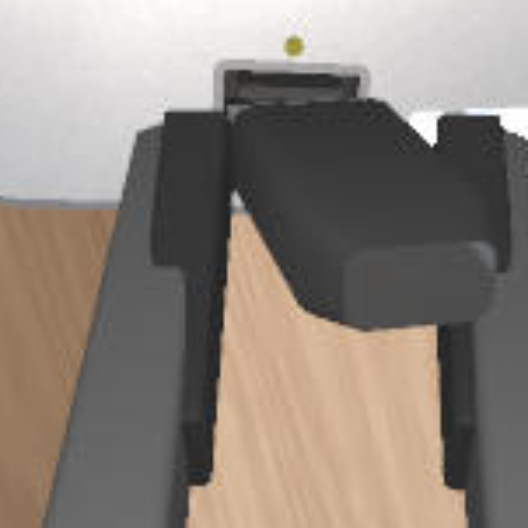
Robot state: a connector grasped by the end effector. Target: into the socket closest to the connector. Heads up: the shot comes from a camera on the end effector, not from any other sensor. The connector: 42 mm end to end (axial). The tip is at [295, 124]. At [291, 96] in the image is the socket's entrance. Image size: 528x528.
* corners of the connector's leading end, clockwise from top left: [226, 104], [362, 97], [362, 143], [226, 151]
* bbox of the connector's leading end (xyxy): [226, 97, 362, 151]
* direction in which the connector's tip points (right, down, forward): [-0.25, -0.35, 0.91]
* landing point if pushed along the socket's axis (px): [291, 96]
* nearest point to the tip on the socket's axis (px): [295, 124]
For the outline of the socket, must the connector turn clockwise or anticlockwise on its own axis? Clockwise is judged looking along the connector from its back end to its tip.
clockwise
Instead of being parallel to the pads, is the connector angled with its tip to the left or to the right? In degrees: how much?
14° left
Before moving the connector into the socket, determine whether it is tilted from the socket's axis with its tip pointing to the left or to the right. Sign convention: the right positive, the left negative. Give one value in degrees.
-10
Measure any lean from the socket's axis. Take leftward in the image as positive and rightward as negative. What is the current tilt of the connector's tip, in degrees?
10°
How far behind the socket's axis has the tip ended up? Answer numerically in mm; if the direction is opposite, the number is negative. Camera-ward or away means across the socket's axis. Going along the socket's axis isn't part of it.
0
